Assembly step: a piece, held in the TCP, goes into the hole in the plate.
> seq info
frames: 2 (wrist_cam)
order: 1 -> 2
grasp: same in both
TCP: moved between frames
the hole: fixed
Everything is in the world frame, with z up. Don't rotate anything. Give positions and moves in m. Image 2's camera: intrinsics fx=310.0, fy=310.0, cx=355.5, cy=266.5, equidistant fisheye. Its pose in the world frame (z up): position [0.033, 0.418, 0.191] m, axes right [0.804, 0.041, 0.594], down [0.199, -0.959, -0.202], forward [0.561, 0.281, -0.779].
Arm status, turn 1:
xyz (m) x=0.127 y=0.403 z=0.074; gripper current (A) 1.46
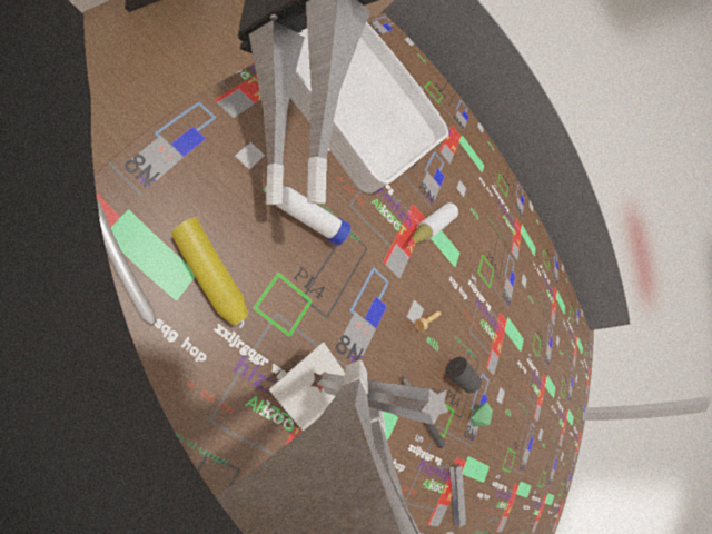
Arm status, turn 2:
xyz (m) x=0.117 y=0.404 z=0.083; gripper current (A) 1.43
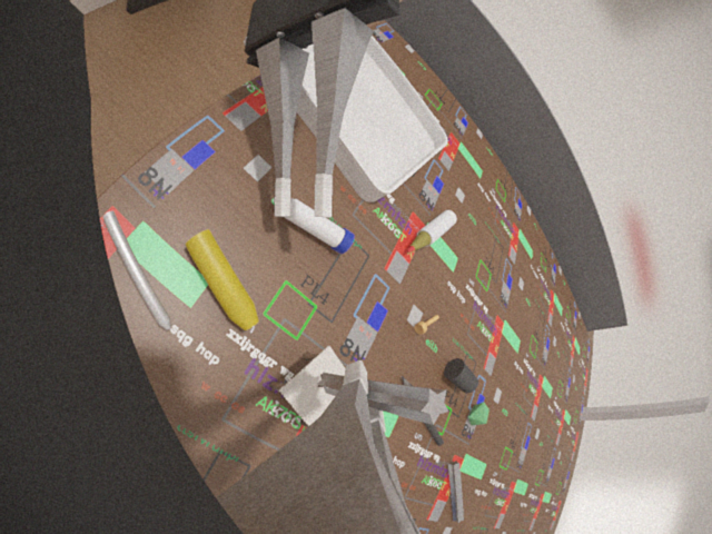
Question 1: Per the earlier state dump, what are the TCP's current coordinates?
x=0.117 y=0.404 z=0.083
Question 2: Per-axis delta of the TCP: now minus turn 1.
x=-0.010 y=0.001 z=0.009
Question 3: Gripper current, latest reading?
1.43 A
